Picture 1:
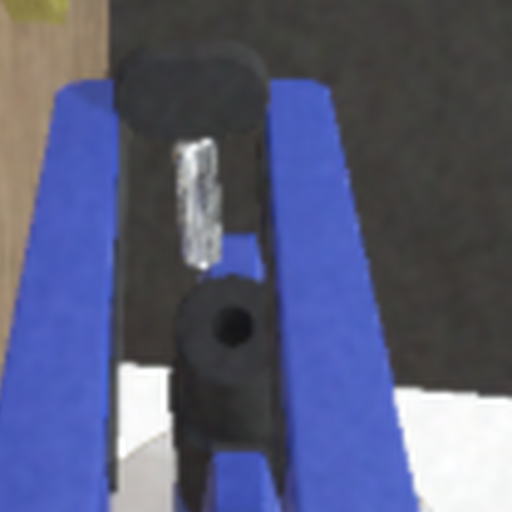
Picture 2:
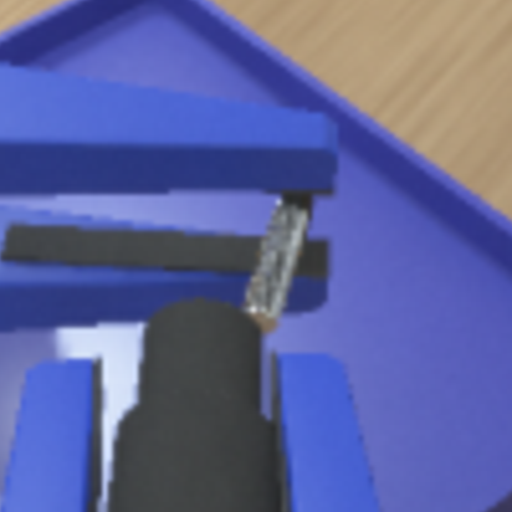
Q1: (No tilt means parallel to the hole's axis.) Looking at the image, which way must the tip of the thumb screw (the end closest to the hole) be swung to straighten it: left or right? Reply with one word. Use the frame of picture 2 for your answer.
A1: right

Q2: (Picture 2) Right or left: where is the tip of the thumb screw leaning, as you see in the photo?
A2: left

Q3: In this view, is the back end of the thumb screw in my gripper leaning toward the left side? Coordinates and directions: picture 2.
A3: No

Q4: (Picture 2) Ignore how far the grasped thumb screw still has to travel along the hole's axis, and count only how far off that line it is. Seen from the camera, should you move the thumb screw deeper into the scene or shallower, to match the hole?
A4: Shallower

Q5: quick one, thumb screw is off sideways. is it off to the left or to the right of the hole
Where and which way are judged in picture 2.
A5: to the right
